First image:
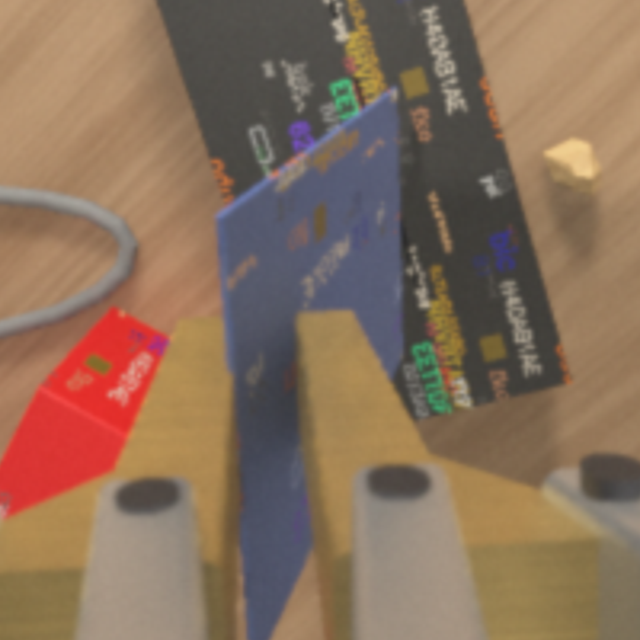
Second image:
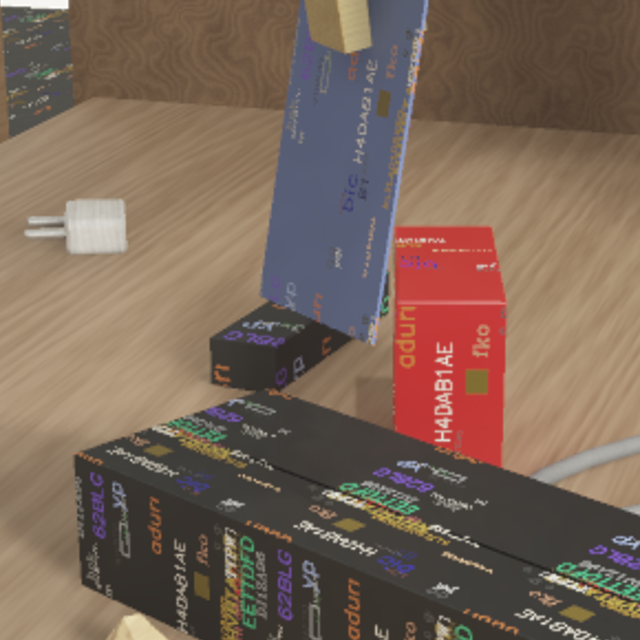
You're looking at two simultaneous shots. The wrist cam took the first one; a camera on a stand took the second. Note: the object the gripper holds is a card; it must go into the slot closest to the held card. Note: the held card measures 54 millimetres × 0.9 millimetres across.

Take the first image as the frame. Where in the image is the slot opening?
(388, 185)

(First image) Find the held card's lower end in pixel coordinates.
(398, 226)

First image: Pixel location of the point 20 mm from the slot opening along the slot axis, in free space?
(387, 203)

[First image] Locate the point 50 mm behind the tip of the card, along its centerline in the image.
(328, 327)

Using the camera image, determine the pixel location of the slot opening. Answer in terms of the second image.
(322, 485)

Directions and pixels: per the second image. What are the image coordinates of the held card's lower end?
(314, 319)

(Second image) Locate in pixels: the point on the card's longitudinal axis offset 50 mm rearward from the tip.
(345, 107)

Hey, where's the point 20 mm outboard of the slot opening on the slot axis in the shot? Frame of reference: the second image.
(321, 408)

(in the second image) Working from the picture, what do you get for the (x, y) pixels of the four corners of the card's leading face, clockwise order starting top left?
(261, 297), (264, 297), (371, 344), (368, 344)

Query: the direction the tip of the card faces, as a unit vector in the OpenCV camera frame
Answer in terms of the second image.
[-0.16, 0.95, 0.26]

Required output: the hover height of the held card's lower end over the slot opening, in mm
43.1 mm

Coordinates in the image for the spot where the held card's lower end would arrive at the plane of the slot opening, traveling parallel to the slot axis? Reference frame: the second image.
(315, 487)

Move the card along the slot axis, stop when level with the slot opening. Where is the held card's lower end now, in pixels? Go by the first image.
(397, 183)

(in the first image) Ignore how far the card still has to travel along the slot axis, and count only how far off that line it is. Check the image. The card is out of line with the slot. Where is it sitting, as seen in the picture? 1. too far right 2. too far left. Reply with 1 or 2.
1

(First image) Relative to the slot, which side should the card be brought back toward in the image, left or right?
Left

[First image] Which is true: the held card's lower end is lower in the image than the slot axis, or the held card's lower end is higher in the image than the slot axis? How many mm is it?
Higher, 0.6 mm

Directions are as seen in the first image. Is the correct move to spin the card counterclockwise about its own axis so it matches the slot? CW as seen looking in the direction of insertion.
Yes

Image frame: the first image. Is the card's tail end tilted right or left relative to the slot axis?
Left

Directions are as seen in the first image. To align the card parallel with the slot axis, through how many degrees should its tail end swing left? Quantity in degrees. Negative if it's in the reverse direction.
-12

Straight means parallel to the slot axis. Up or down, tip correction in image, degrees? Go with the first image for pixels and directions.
Down 3°

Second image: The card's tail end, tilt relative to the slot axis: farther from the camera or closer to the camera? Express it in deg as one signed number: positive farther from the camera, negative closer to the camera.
8

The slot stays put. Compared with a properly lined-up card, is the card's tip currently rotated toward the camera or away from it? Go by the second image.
The tip is rotated 8° toward the camera.
